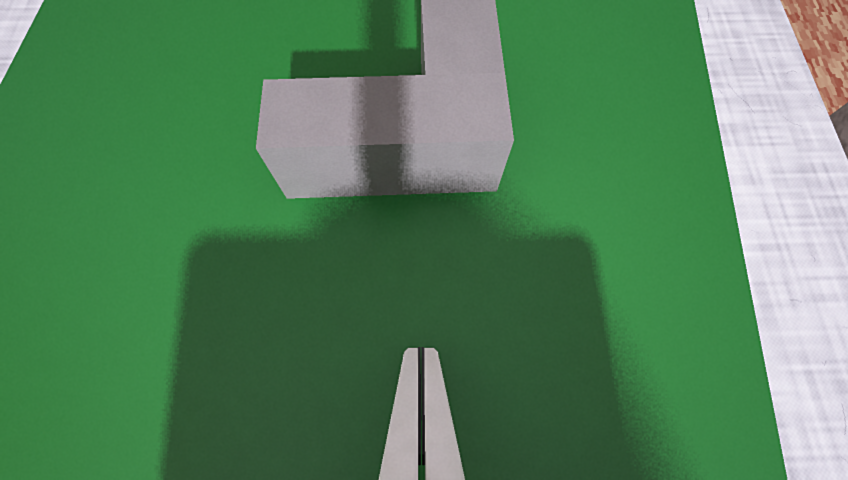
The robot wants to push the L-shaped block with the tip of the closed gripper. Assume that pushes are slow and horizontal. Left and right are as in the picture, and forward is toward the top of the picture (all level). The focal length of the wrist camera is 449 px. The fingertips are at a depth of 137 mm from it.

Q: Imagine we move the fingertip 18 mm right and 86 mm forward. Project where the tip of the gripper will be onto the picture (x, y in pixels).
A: [469, 117]

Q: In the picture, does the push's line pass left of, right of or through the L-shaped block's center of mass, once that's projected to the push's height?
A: Right of it

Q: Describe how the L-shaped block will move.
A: It slides, and turns counterclockwise by about 30° (seen from above).
